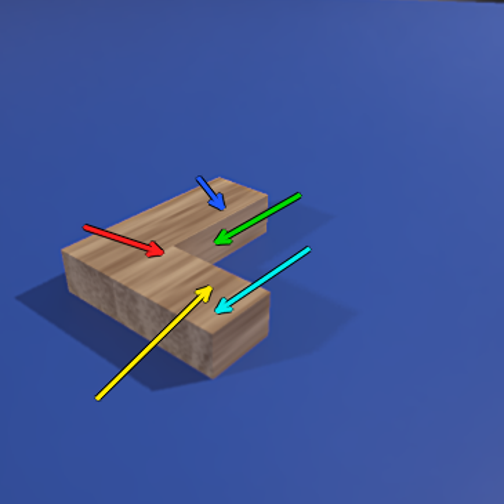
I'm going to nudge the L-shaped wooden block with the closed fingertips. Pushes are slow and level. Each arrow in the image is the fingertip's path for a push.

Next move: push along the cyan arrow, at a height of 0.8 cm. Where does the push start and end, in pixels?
From (308, 249) to (217, 310)

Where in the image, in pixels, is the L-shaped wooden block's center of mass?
(180, 260)

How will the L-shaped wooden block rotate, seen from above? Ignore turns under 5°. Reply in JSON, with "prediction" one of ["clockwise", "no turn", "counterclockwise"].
{"prediction": "clockwise"}
